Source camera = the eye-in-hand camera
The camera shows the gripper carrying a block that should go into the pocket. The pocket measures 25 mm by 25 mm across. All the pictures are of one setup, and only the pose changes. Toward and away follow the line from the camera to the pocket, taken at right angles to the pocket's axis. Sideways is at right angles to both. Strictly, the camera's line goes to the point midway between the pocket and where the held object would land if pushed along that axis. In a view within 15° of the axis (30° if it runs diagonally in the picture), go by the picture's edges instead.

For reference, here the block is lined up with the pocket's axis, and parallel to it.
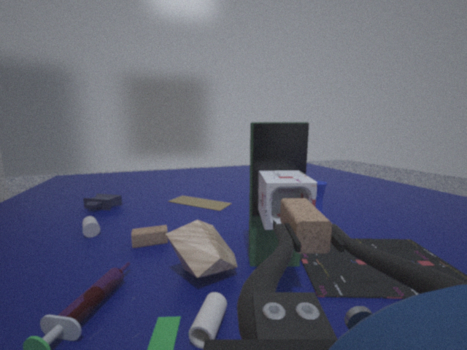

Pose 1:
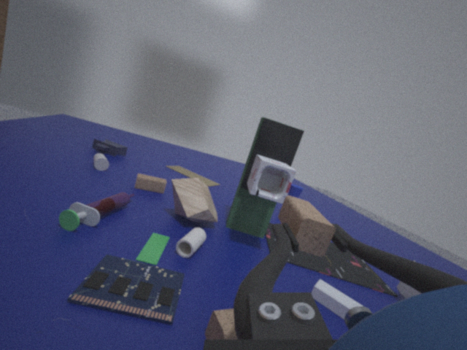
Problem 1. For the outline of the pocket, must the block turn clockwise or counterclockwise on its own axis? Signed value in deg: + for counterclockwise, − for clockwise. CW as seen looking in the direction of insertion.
0
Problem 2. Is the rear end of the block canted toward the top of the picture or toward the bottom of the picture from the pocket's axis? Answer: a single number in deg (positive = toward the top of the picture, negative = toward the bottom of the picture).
0

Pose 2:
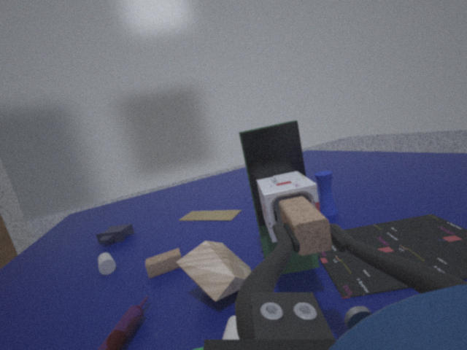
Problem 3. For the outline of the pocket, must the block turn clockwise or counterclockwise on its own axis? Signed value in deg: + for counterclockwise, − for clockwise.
0
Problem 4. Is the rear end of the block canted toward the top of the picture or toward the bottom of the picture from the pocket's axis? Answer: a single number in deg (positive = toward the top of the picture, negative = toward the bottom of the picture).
0

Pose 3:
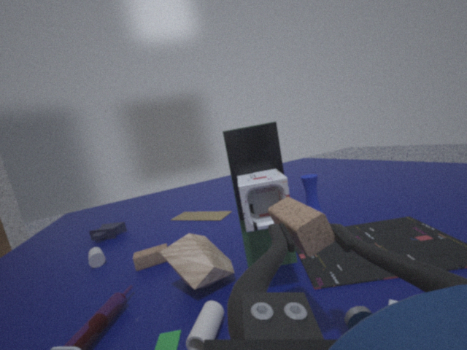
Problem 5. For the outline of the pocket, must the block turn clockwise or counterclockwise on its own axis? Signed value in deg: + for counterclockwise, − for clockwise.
-17

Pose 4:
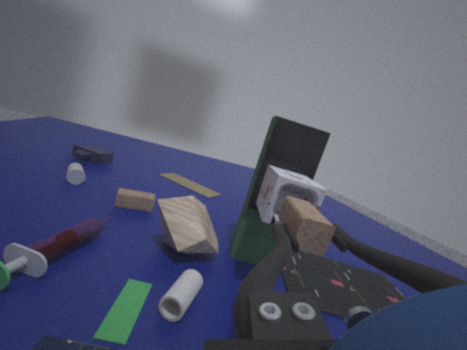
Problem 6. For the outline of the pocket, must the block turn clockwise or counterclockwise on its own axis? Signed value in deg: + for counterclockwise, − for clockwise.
0
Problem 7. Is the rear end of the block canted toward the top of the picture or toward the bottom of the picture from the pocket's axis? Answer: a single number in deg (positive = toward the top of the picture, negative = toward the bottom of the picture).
0

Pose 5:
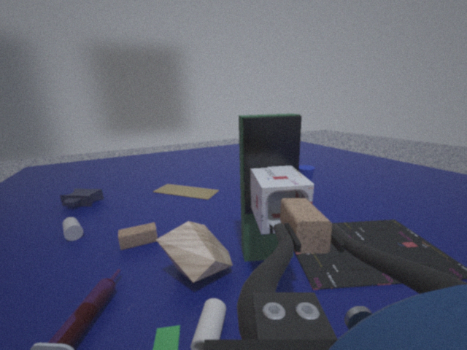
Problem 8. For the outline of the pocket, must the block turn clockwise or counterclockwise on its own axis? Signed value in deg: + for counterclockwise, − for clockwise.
2
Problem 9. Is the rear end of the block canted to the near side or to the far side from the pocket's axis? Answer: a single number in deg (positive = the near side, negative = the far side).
8

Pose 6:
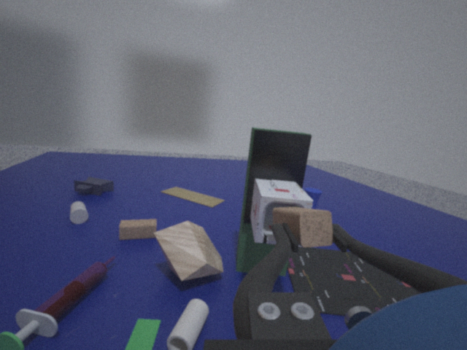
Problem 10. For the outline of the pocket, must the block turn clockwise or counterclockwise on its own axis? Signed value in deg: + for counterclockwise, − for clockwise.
-6
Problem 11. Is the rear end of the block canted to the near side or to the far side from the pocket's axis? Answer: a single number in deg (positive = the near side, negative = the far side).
12

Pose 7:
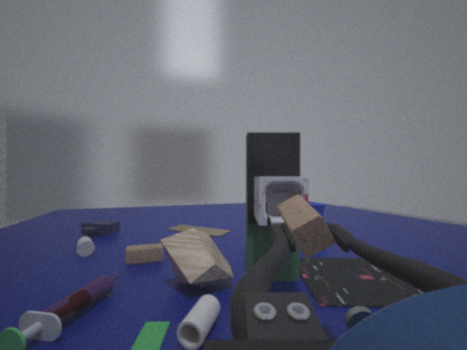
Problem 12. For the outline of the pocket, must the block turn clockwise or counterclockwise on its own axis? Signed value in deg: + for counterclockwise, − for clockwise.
-31
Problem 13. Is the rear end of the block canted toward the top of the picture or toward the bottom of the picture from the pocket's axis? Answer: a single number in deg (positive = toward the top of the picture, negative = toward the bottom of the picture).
-12
